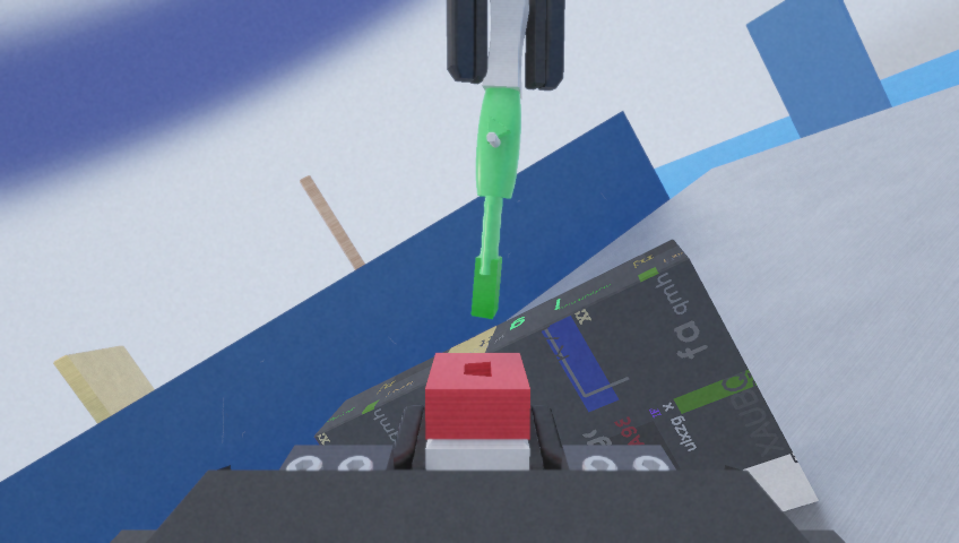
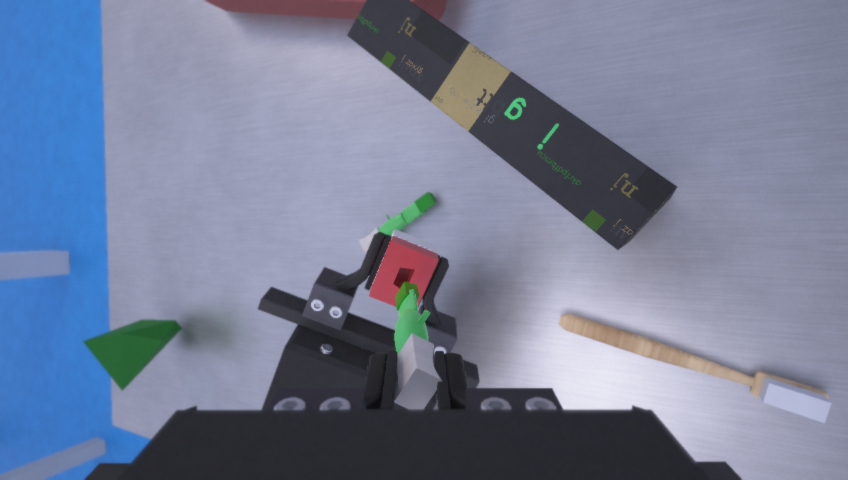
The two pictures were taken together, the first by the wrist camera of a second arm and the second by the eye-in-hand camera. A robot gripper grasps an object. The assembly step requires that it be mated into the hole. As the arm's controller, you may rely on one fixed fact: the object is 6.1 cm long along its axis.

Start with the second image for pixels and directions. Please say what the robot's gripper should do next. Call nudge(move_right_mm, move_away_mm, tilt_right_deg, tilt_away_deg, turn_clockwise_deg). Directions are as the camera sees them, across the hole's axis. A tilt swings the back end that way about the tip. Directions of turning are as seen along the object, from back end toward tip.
nudge(-1.2, -0.8, -4, -2, -8)
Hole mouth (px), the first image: (477, 368)
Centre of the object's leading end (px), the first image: (484, 314)
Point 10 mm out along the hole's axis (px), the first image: (477, 321)
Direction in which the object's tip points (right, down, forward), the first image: [-0.08, 0.99, 0.11]
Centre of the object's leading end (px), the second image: (405, 291)
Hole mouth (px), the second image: (403, 278)
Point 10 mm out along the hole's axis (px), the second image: (402, 287)
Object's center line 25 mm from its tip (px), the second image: (409, 322)
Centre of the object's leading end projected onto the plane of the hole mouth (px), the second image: (406, 280)
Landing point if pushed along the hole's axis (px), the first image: (484, 369)
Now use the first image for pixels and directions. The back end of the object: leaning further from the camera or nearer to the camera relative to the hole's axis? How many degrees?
0 degrees
